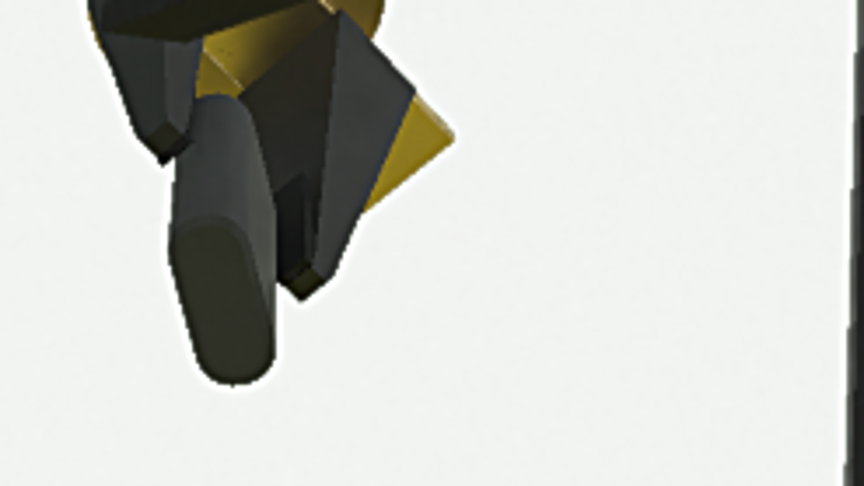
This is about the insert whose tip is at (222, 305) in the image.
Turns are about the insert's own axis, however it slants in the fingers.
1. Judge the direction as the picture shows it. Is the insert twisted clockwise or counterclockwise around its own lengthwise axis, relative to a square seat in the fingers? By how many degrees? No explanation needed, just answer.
28° clockwise

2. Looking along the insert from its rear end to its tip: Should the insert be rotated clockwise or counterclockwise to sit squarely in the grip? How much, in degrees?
28° clockwise

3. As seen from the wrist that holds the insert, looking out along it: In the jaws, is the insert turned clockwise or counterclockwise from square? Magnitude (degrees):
28° counterclockwise
